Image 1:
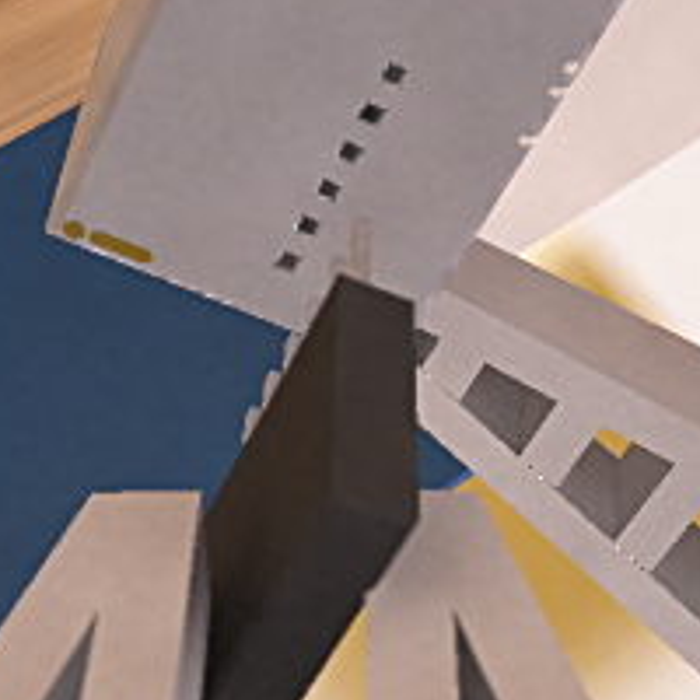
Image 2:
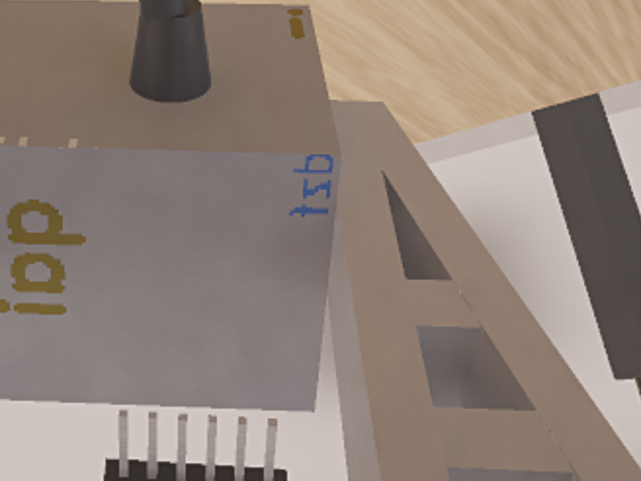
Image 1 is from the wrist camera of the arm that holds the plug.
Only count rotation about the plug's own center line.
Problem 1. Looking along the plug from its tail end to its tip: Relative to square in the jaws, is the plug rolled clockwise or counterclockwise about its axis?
Clockwise

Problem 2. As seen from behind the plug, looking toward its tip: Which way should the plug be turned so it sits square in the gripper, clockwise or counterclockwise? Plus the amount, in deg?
26 degrees counterclockwise

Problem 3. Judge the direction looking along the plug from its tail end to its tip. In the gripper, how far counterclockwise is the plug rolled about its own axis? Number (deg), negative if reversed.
-26

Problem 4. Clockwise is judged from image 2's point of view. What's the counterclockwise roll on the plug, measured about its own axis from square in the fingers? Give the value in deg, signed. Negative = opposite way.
26
